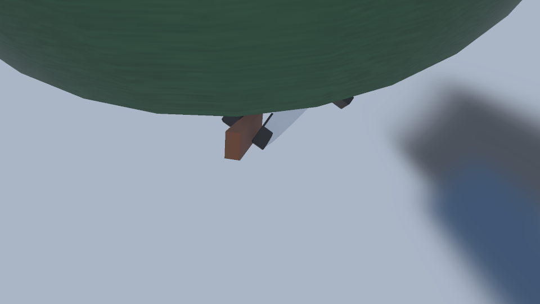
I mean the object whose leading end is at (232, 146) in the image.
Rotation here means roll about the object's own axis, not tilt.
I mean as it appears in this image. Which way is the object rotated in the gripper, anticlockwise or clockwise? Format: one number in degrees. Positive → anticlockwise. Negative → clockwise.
+29
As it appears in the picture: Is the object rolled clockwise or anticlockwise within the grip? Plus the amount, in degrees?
29° anticlockwise
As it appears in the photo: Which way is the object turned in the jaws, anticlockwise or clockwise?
anticlockwise
